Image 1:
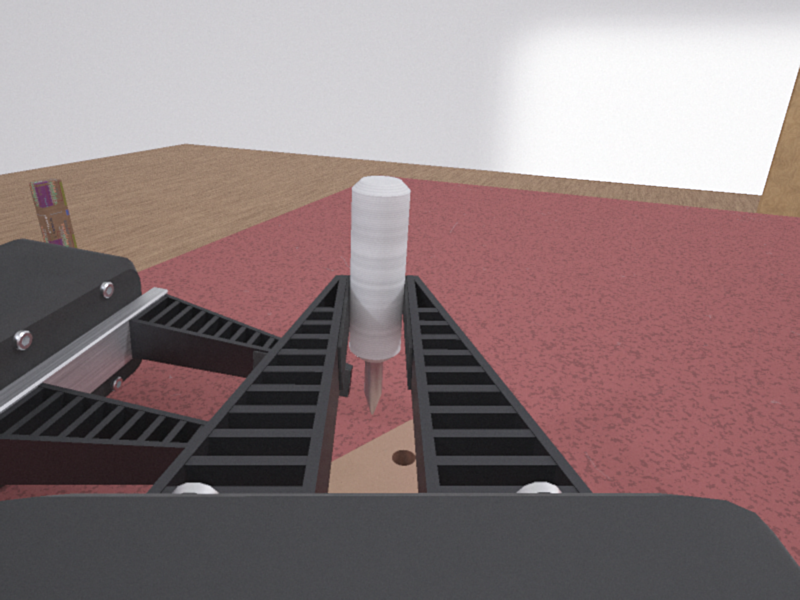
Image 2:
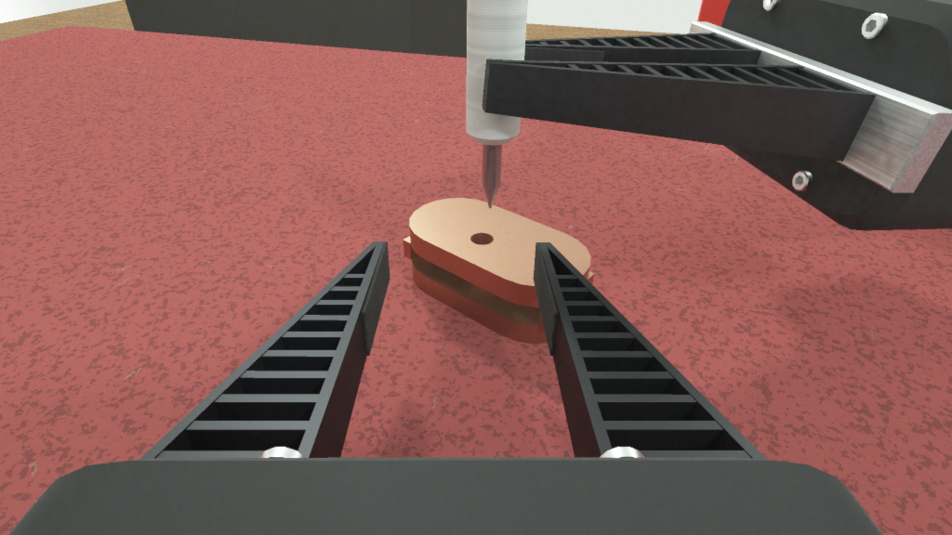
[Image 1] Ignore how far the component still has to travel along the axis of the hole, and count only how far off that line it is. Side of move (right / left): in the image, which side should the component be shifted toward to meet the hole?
Right
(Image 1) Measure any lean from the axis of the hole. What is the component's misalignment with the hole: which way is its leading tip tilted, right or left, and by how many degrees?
Left, 2 degrees
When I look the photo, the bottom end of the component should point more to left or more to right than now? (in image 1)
right
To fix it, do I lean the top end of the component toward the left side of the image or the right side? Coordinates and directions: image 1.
Left side
